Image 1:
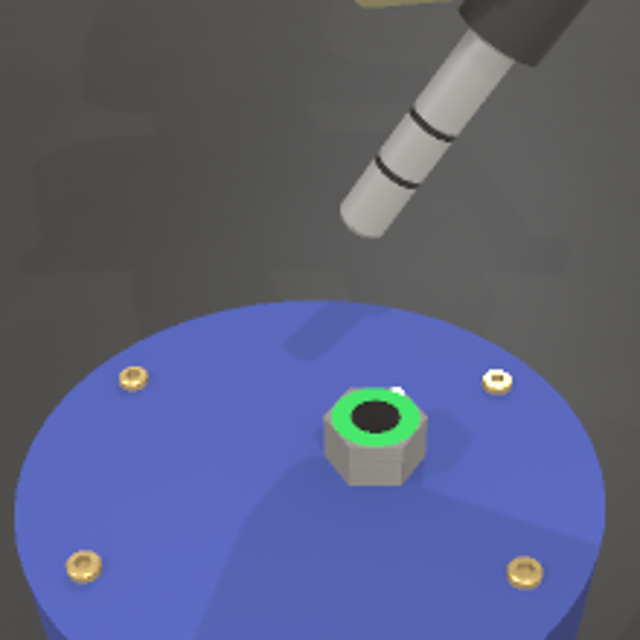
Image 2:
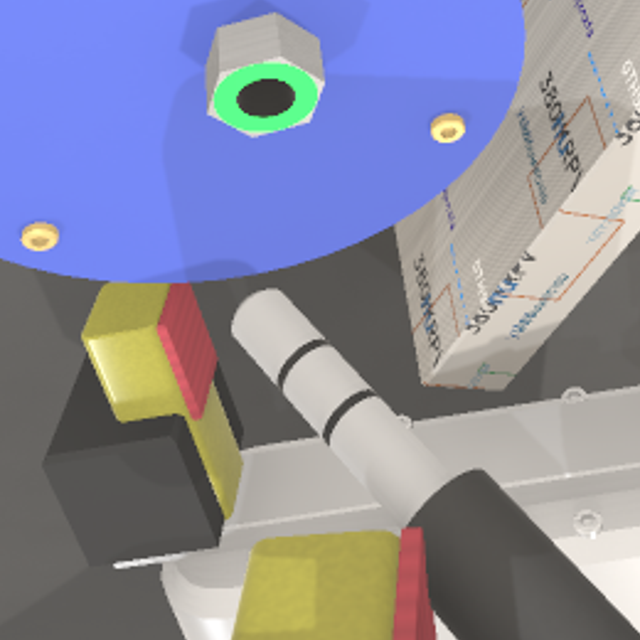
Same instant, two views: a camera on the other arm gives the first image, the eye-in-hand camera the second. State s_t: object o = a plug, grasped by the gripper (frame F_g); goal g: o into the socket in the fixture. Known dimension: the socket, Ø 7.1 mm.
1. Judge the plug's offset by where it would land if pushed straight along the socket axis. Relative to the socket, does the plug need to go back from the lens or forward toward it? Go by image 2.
Back from the lens, 1.4 mm.
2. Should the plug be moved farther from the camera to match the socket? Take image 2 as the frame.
Yes
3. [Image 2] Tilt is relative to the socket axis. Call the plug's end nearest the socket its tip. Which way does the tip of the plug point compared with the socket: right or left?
Left
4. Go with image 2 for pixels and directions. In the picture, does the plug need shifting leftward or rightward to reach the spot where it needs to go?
It needs shifting rightward.
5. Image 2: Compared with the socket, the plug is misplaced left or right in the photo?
Left
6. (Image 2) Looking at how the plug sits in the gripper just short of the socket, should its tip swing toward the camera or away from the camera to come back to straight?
Its tip should swing 7° toward the camera.
